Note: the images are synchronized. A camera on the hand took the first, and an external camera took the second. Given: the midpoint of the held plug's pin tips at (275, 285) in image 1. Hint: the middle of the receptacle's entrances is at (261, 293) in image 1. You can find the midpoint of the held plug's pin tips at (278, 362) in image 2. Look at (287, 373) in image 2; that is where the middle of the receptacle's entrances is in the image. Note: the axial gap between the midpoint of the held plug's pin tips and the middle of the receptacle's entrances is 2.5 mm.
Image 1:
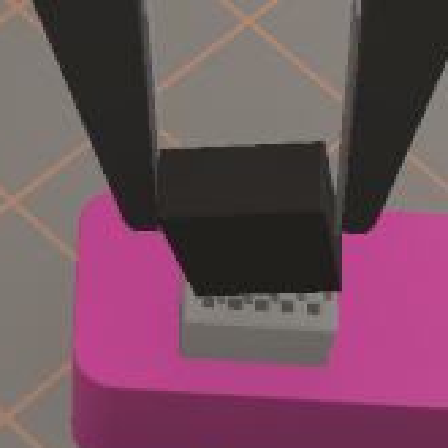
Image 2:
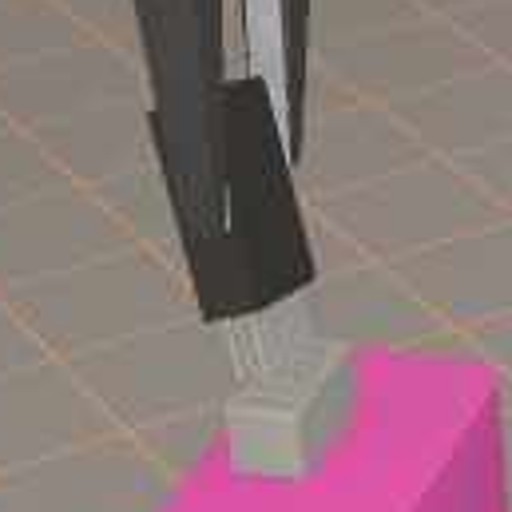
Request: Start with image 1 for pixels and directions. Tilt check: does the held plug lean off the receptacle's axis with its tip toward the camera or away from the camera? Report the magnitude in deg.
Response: away, 17.4°
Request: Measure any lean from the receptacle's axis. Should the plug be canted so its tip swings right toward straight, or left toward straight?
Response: Left
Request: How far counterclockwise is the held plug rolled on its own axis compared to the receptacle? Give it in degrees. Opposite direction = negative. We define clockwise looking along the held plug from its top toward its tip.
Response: 0.0
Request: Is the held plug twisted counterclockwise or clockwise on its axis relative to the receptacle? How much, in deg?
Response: 0.0°
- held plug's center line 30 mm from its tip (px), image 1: (246, 198)
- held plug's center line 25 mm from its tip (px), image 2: (227, 174)
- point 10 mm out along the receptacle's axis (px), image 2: (278, 305)
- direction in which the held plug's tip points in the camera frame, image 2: [0.22, 0.93, 0.30]
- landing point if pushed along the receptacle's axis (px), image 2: (280, 379)
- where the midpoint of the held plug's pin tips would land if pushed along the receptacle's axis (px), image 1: (273, 296)
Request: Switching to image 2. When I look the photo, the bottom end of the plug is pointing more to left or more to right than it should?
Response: right
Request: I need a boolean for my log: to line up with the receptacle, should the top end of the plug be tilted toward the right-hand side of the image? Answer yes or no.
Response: yes
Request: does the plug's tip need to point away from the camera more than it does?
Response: yes
